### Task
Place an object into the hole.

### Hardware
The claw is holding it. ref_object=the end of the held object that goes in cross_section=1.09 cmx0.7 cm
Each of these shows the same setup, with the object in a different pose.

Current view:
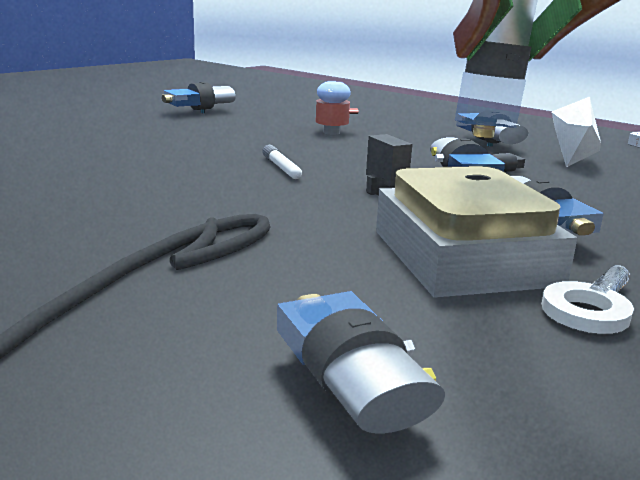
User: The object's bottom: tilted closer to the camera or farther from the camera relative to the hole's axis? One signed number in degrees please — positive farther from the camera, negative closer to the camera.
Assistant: -5

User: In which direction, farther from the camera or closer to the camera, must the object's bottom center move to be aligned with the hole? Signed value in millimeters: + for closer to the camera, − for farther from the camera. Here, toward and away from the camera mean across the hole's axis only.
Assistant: 2.8

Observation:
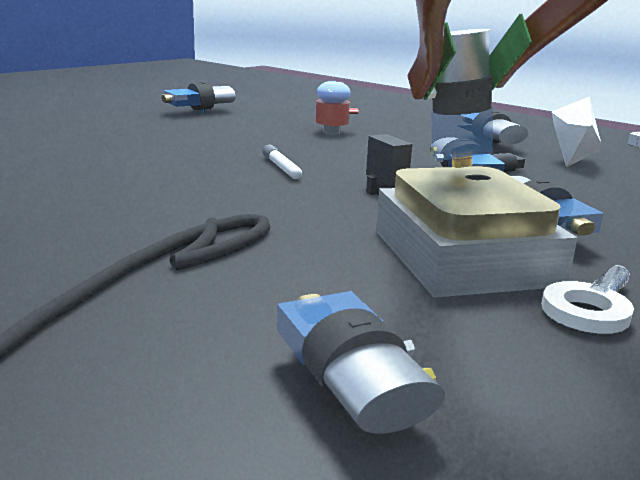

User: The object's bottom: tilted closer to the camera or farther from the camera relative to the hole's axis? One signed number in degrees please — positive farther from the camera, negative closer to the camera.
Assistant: 3

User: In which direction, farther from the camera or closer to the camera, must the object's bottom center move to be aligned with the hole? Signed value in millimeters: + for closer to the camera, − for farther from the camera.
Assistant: 9.3

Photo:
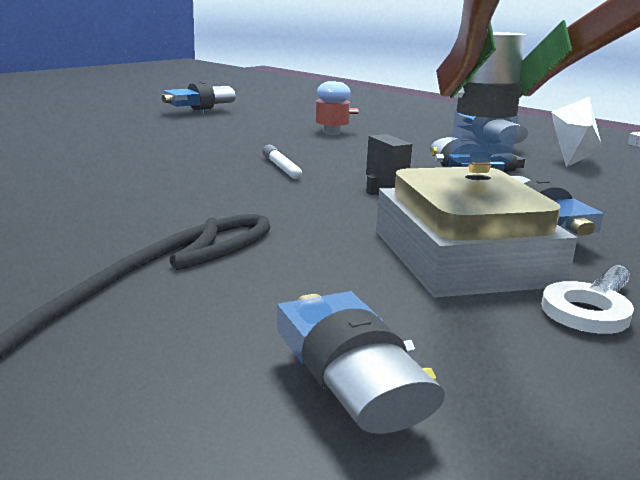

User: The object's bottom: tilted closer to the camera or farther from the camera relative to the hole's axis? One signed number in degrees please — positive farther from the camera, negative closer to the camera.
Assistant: 0

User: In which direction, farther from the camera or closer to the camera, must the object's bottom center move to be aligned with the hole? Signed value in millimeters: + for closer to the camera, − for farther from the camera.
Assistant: 0.0
